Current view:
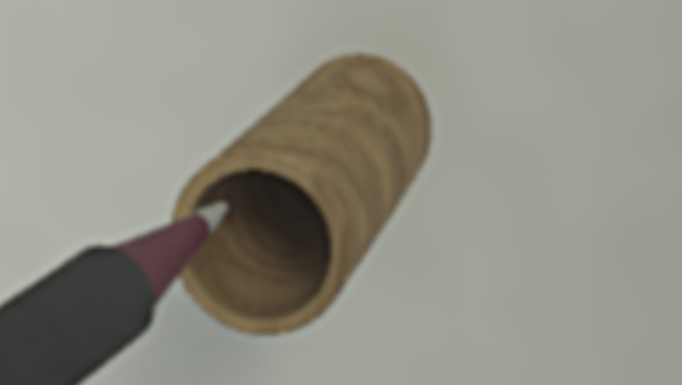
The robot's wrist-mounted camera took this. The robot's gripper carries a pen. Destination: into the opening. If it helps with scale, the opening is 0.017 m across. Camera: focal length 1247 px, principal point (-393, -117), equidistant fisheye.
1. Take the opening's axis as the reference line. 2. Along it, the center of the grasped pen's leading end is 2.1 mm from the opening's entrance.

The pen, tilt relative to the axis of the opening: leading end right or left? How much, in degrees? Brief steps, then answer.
Leading end at (223, 206)
30 mm back along its center line: (54, 335)
If it were straight, that would be at (97, 319)
The difference has a component of 43.4 px left
At about 10.72 px/mm, that's 43.4 / 10.72 = 4.0 mm
Its rear end leans asin(4.0 / 30) = 8° that way, so its leading end points right
Answer: right, 8 deg
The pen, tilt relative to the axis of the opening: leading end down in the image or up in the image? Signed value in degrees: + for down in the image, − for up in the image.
-6
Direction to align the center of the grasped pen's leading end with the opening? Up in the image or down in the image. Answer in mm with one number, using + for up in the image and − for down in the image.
-4.3
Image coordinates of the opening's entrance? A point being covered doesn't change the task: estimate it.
(257, 246)
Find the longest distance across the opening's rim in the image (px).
156 px
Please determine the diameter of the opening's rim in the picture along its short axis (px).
144 px
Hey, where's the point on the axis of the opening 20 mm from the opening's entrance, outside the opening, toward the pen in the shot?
(186, 320)
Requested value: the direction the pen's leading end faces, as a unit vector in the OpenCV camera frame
[0.82, -0.19, 0.54]
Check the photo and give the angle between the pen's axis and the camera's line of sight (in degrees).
37 deg
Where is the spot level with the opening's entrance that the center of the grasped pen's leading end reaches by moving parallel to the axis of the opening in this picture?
(229, 200)
